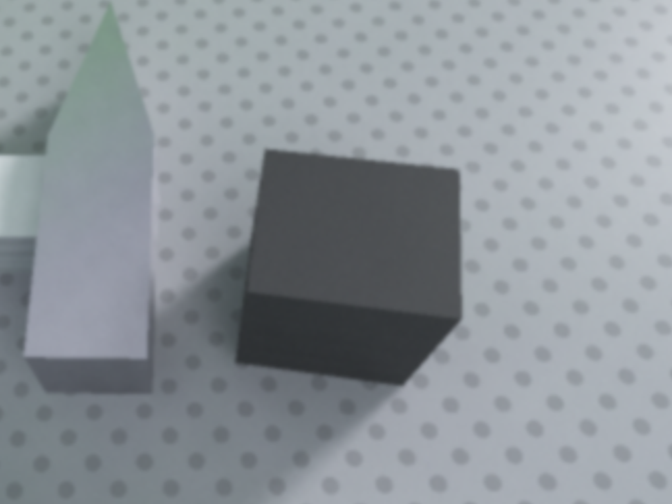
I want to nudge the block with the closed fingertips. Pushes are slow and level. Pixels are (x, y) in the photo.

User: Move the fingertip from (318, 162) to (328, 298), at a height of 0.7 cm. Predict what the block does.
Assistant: It slides along with almost no turn.
